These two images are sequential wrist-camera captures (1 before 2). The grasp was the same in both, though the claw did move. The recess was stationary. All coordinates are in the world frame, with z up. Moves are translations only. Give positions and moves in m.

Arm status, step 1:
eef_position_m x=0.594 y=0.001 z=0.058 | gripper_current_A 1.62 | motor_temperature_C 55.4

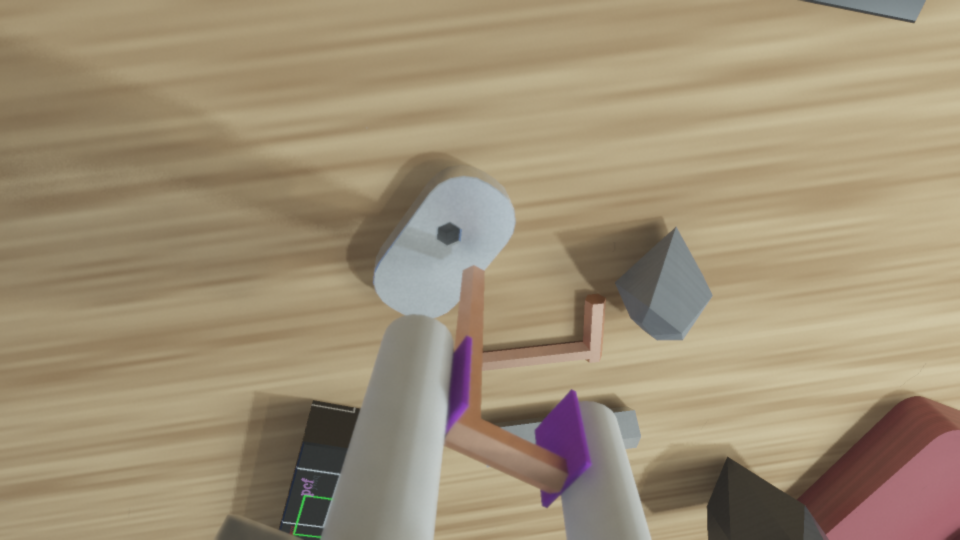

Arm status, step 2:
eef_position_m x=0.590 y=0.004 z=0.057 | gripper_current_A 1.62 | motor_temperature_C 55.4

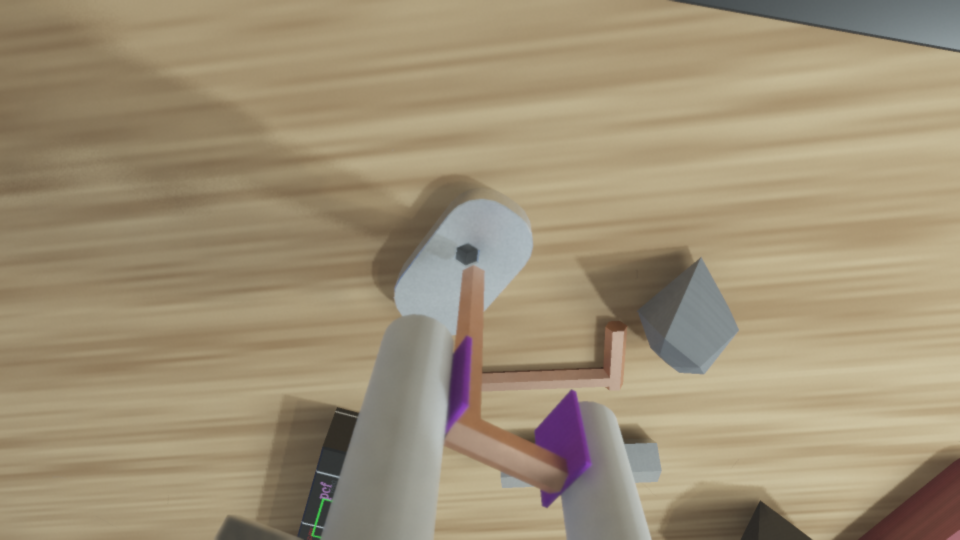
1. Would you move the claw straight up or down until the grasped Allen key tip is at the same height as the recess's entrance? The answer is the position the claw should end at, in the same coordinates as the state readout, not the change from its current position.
x=0.590 y=0.004 z=0.049
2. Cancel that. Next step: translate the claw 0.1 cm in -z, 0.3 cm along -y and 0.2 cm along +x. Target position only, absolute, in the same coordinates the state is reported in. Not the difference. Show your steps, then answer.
Now at x=0.590 y=0.004 z=0.057
Move by x=0.002 y=-0.003 z=-0.001
x: 0.590 + 0.002 = 0.592
y: 0.004 - 0.003 = 0.001
z: 0.057 - 0.001 = 0.056
Answer: x=0.592 y=0.001 z=0.056
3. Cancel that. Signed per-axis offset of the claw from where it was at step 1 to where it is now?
x=-0.004 y=0.003 z=-0.001
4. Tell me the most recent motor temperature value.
55.4 C
